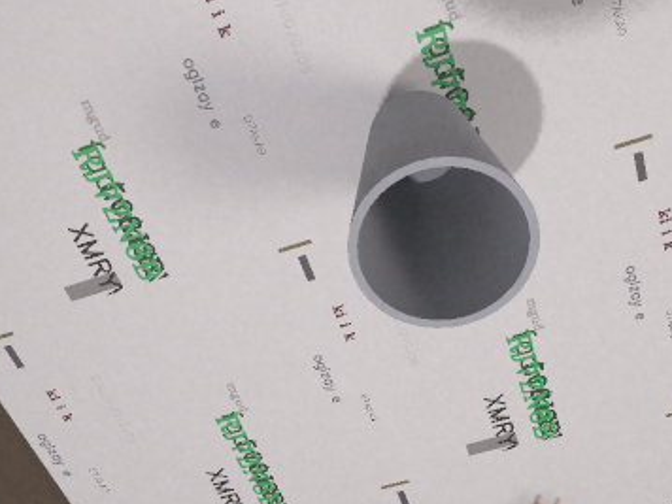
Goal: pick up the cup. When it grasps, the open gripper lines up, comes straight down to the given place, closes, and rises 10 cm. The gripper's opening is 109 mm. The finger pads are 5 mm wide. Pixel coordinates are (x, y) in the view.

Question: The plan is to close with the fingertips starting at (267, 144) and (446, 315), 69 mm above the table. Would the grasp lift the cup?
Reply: No.
